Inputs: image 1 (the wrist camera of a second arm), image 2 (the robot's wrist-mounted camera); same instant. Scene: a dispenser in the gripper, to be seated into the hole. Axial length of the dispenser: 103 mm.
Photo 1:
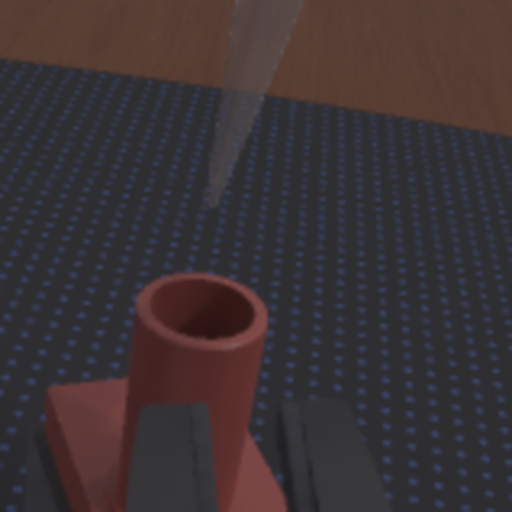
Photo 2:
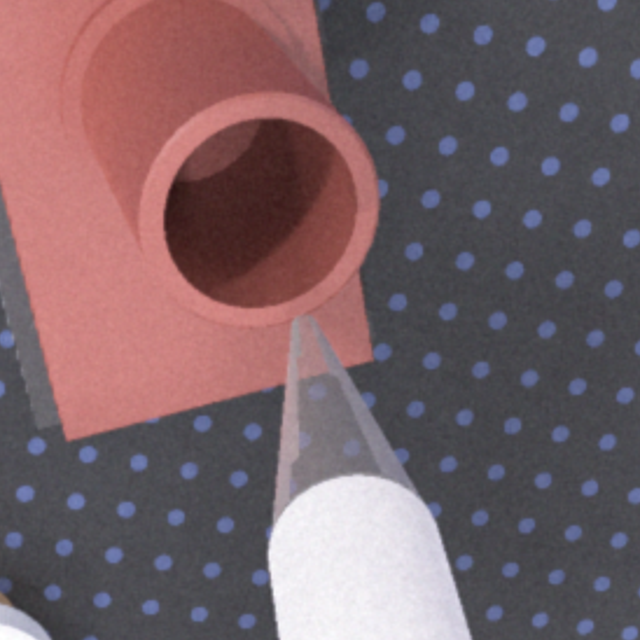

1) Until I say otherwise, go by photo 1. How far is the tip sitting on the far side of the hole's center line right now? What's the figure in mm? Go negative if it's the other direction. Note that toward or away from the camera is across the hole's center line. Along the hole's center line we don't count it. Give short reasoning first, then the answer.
Photo 1: tip at (210,203), hole at (202,308)
Photo 2: tip at (304,326), hole at (260,215)
Let g be the gap along the axis, d the offset away from photo 1's camera, and s the offset to the right in photo 1
s ≈ -1.0 mm
In photo 1 it looks 16.4 mm out along the axis: 0.83 g + 0.55 d = 16.4
In photo 2 it looks -2.1 mm across the axis (right is positive): -0.71 d - 0.7 s = -2.1
Solving: g = 17.1 mm, d = 3.9 mm
So: 3.9

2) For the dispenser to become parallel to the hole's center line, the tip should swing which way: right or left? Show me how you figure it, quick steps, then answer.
Tip at (210,203)
30 mm back along its center line: (260,28)
If it were straight, that would be at (232,25)
The difference has a component of 28.9 px right
At about 6.78 px/mm, that's 28.9 / 6.78 = 4.3 mm
Its back end leans asin(4.3 / 30) = 8° that way, so its tip points left
So: Right
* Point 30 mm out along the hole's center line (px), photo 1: (225,141)
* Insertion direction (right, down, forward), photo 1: [-0.04, 0.83, 0.56]
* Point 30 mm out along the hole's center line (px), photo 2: (342,336)
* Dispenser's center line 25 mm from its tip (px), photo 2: (332,454)
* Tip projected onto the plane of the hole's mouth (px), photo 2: (261,259)
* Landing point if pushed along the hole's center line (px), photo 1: (198,293)

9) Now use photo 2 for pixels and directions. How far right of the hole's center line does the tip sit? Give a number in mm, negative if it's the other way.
0.3

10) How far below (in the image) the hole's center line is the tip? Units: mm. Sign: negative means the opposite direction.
4.1
